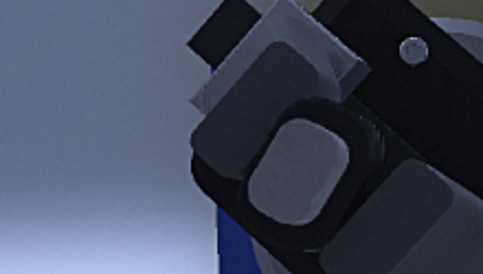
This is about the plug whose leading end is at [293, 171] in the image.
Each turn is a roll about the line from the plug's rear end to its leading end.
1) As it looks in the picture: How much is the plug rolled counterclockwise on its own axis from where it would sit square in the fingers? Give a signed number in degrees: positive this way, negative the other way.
11.3
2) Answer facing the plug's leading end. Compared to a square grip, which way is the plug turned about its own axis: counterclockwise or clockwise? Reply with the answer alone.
Counterclockwise
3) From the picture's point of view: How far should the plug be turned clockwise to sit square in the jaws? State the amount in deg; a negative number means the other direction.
11.3
